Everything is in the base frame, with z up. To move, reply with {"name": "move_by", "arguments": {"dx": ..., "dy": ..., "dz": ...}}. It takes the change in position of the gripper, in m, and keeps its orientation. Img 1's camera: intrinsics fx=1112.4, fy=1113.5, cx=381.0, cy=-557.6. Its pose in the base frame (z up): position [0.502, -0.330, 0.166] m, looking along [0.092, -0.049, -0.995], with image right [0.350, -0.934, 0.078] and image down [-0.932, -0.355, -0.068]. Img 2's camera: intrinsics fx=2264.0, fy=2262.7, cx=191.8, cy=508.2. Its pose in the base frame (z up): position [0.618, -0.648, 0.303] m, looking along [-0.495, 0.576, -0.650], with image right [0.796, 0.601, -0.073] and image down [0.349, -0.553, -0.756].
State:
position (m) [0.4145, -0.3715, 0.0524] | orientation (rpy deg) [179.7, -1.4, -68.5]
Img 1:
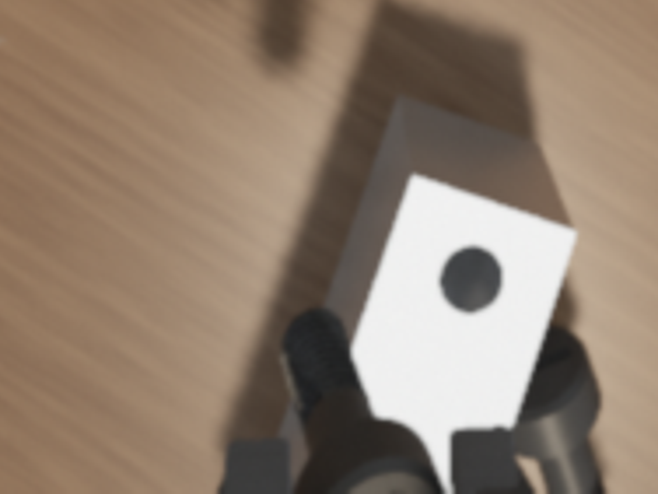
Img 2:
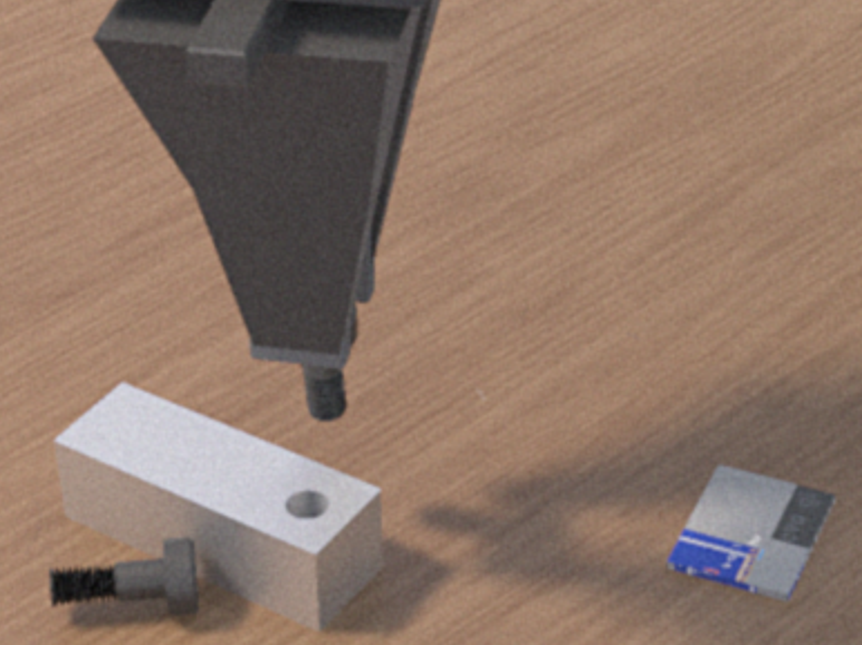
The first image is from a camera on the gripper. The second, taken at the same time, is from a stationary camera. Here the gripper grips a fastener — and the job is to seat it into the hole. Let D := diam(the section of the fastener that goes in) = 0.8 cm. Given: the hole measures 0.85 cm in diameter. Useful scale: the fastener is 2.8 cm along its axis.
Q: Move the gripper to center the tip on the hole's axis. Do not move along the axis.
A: {"name": "move_by", "arguments": {"dx": 0.0078, "dy": -0.0186, "dz": 0.0000}}
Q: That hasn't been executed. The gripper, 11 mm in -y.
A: {"name": "move_by", "arguments": {"dx": 0.0000, "dy": -0.0110, "dz": 0.0000}}
